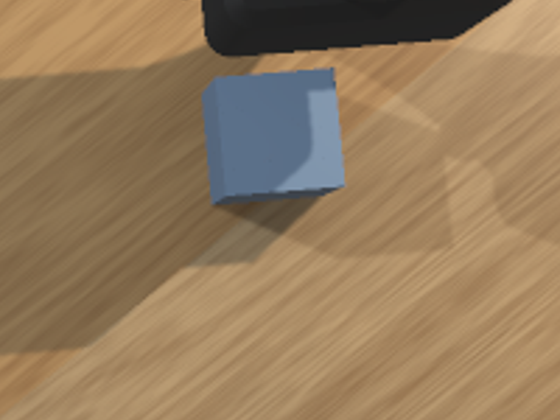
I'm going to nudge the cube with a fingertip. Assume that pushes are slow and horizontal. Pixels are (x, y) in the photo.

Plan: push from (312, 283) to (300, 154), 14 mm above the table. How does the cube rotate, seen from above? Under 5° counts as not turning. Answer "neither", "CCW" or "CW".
CCW

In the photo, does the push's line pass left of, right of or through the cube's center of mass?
Right of it
